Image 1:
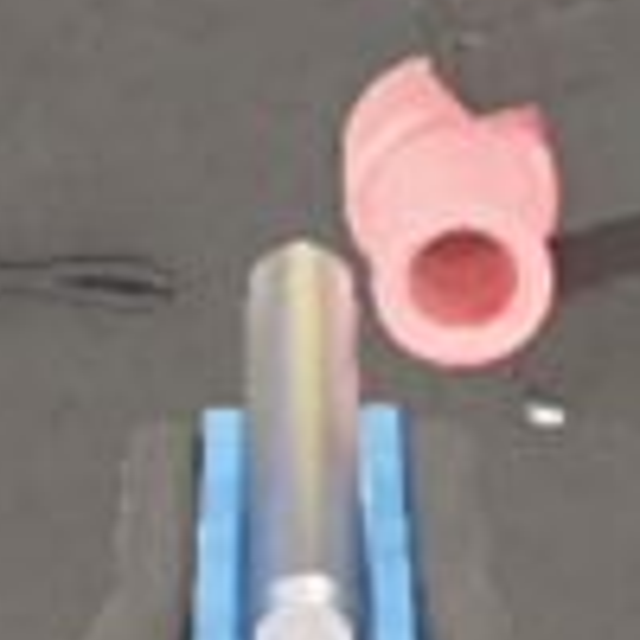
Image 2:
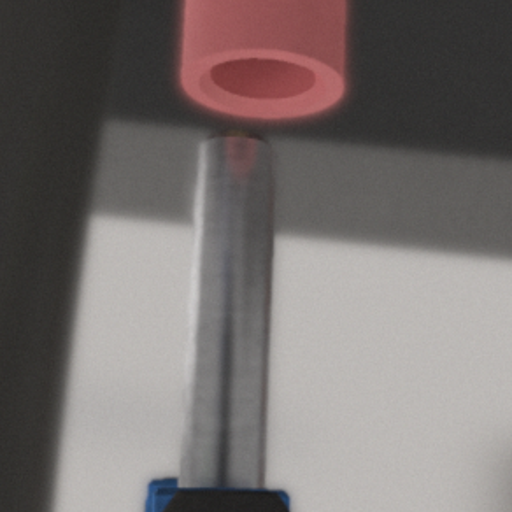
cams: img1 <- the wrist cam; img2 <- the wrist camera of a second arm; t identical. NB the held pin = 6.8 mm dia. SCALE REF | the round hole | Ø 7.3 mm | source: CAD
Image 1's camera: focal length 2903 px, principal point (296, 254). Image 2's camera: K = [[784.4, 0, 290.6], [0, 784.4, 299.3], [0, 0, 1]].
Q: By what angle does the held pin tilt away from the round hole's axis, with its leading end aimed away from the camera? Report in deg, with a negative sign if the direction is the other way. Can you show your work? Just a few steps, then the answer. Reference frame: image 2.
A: If it were straight, the held pin would be seen about 70° from end-on
It's seen about 70° from end-on
Its rear end leans 70 - 70 = 0°
=> 0
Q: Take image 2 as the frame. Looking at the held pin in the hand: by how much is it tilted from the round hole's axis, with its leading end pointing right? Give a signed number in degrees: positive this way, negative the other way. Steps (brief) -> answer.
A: Leading end at (237, 141)
20 mm back along its center line: (226, 386)
If it were straight, that would be at (226, 386)
The difference has a component of 0.0 px left
At about 12.86 px/mm, that's 0.0 / 12.86 = 0.0 mm
Its rear end leans asin(0.0 / 20) = 0° that way
=> 0
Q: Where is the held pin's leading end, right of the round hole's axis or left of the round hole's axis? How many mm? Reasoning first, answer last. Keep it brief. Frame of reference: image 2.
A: Leading end at (237, 141), round hole at (262, 87)
Gap along the axis ≈ 0.2 mm
Pushed straight in, it lands at (237, 139)
Its miss has a component of 22.4 px left
Scale that way ≈ 13.26 px/mm
Offset = 22.4 / 13.26 = 1.7 mm
=> Left, 1.7 mm
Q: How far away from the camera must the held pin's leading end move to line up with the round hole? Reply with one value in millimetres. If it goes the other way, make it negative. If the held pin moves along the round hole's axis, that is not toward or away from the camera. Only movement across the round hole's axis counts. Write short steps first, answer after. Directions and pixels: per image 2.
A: Image 2: leading end at (237, 141), round hole at (262, 87)
Image 1: leading end at (300, 286), round hole at (462, 284)
Let g be the gap along the axis, d the offset away from image 2's camera, and s the offset to the right in image 2
s ≈ -1.7 mm
In image 2 it looks 4.3 mm out along the axis: 0.91 g + 0.41 d + 0.01 s = 4.3
In image 1 it looks -10.4 mm across the axis (right is positive): -1.0 d + 0.03 s = -10.4
Solving: g = 0.1 mm, d = 10.3 mm
=> -10.3
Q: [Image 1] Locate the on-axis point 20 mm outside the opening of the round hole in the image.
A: (481, 427)
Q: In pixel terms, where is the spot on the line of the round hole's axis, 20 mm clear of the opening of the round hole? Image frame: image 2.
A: (251, 377)
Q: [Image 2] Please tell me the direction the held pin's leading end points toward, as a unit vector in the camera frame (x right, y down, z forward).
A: [0.03, -0.99, 0.16]
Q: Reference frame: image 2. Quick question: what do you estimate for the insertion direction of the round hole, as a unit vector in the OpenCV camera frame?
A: [0.03, -0.99, 0.16]
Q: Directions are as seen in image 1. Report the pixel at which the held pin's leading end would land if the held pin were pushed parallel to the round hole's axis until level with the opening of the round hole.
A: (300, 285)
